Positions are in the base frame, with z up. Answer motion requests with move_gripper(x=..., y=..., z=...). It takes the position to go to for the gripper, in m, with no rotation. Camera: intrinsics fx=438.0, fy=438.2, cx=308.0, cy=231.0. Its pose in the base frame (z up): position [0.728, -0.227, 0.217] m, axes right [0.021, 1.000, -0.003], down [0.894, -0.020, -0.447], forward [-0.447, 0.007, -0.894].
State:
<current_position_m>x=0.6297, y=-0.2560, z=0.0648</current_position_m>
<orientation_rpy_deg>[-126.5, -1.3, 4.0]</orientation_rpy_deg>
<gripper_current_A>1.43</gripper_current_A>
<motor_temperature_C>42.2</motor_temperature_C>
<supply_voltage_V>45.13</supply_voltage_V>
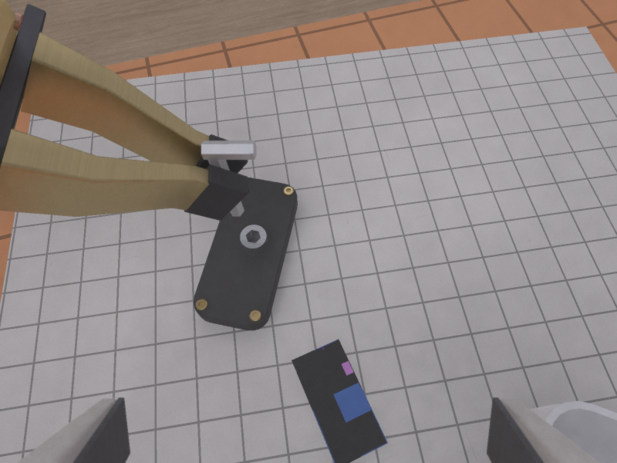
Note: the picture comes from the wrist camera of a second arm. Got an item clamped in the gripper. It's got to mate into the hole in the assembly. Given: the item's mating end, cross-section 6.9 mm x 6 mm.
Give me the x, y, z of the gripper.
x=0.6297, y=-0.2560, z=0.0648
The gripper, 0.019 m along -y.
move_gripper(x=0.6297, y=-0.2750, z=0.0648)
